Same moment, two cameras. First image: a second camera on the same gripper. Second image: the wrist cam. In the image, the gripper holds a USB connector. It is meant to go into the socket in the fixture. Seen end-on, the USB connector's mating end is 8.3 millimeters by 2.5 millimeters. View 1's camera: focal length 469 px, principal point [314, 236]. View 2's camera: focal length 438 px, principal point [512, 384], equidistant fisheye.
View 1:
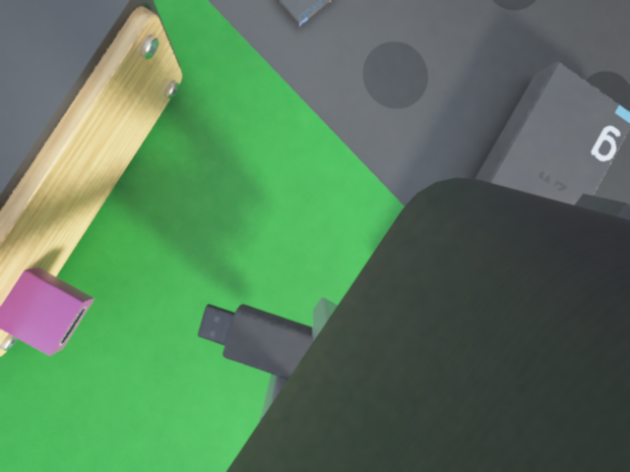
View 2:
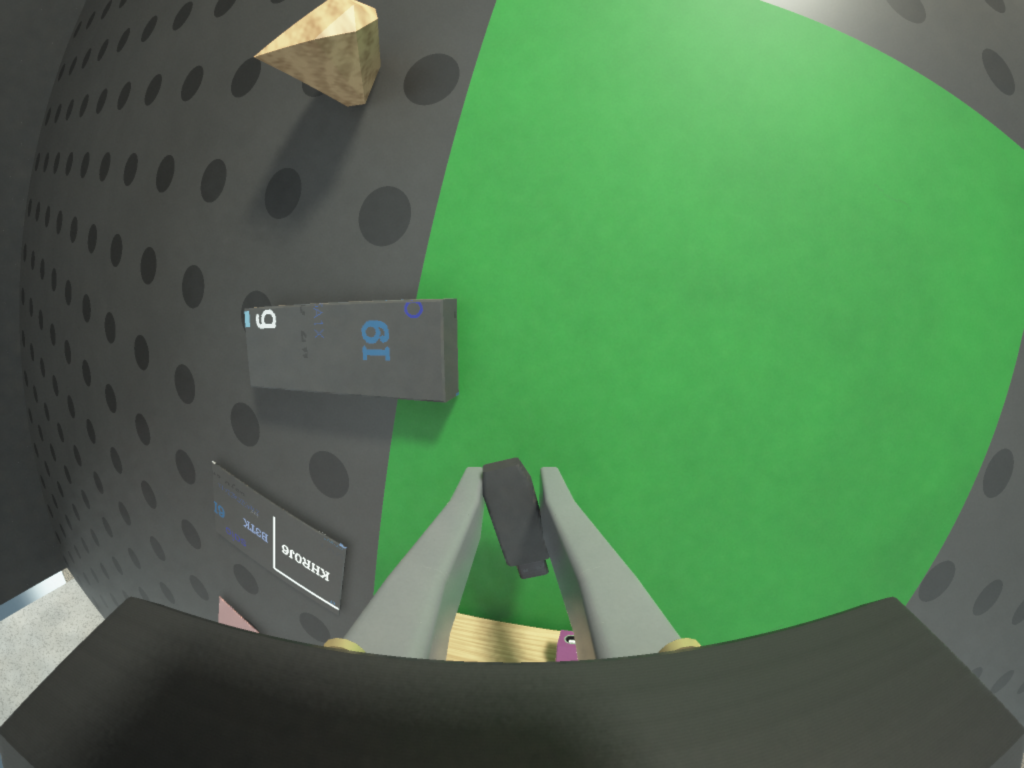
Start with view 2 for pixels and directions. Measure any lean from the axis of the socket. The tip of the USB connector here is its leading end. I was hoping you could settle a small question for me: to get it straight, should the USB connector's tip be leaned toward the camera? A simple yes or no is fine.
Yes
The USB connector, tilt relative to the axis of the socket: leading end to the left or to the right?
Right
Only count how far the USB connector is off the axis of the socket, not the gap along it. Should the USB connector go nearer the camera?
Yes
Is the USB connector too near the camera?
No
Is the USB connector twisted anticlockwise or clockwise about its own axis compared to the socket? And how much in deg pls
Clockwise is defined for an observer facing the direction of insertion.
Anticlockwise, 15°
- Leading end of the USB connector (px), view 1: [202, 319]
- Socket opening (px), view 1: [73, 325]
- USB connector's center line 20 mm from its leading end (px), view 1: [285, 348]
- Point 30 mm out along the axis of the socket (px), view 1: [192, 391]
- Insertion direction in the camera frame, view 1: [-0.85, -0.52, -0.11]
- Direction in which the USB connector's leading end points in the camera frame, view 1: [-0.95, -0.32, 0.03]
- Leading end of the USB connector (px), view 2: [534, 574]
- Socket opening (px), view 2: [580, 640]
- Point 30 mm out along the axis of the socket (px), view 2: [589, 563]
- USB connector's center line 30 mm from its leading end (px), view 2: [507, 488]
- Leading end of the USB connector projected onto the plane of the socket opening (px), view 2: [532, 632]
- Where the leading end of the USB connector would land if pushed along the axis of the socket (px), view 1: [110, 267]
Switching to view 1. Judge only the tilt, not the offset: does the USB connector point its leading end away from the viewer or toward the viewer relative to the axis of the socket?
Away
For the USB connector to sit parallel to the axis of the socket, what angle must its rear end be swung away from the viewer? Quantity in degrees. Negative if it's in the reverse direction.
+12
